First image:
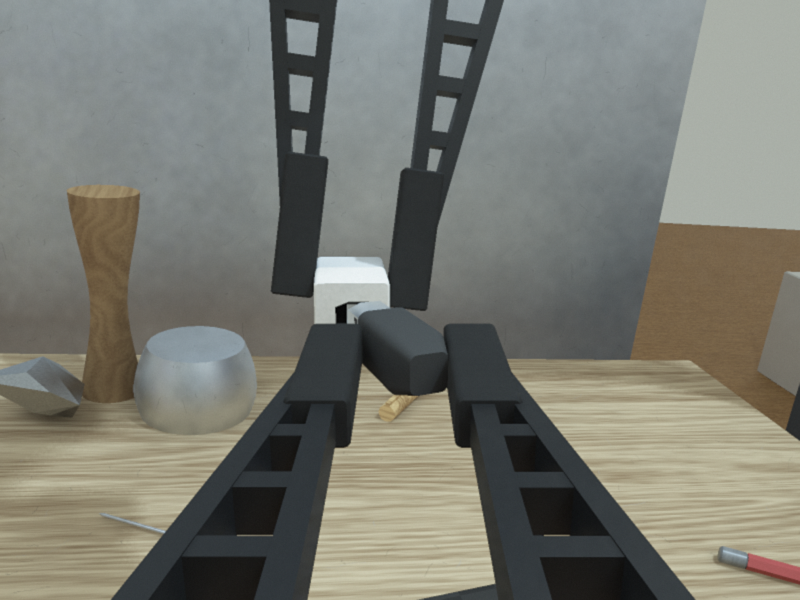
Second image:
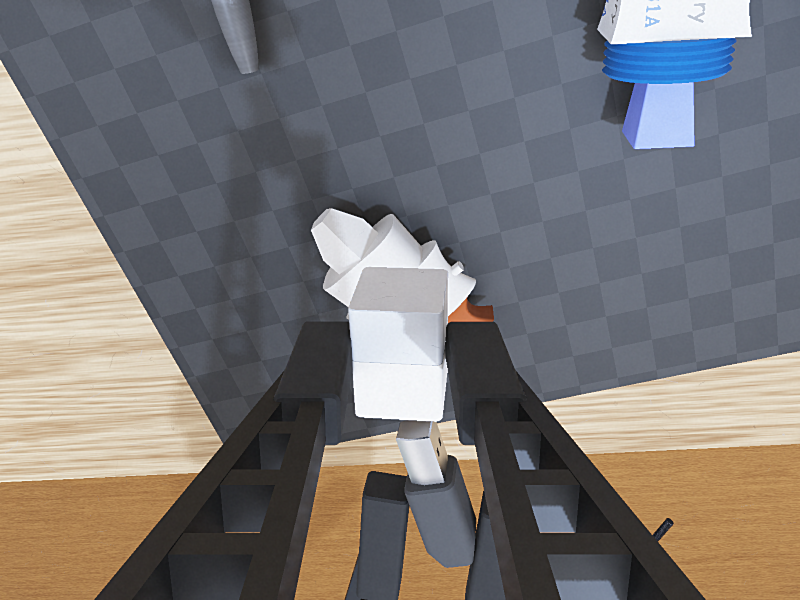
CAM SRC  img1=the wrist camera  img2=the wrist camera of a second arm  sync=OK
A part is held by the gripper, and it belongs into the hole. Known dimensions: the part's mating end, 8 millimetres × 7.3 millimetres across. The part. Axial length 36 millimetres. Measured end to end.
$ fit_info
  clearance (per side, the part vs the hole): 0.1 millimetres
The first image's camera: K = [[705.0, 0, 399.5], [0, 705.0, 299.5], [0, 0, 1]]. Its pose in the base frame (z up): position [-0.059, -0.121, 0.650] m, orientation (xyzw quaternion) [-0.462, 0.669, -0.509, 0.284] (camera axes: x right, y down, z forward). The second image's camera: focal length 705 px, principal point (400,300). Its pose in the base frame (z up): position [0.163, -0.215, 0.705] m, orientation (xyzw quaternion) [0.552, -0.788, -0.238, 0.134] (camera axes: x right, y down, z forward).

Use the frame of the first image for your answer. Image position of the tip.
(363,319)

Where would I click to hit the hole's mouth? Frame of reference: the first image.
(352,318)

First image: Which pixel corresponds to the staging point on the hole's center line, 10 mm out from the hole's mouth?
(353,333)

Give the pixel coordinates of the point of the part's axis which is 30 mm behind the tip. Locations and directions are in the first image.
(416,363)

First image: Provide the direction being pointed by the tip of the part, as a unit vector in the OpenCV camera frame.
[-0.36, -0.23, 0.90]

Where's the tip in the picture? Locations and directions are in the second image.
(414,427)

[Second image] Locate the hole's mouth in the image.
(403,393)

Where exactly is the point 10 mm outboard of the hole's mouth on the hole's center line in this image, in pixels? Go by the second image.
(404,431)

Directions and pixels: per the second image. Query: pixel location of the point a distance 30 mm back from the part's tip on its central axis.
(452,535)

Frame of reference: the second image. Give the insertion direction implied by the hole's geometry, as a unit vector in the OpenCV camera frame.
[-0.02, -0.88, -0.48]

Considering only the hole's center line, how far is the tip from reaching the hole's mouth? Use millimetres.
7 mm

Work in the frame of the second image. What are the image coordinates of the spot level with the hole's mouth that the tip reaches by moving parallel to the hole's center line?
(413,399)

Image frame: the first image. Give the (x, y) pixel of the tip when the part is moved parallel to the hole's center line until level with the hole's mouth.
(362,310)

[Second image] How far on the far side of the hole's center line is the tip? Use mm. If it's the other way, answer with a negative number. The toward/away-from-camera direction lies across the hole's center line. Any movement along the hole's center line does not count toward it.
-2

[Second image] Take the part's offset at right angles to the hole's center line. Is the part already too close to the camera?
Yes

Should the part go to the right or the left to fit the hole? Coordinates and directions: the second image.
It should go to the left.

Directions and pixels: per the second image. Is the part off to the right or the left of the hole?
It's off to the right.

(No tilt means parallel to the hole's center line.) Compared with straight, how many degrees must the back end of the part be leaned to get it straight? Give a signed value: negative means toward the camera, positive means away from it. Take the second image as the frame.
+4°

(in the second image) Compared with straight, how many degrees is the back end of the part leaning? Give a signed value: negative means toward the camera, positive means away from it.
-4°

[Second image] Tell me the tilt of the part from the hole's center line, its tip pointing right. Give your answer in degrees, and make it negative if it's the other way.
-15

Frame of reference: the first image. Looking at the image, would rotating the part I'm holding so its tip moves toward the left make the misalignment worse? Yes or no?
Yes

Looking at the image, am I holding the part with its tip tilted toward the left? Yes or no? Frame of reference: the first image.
Yes
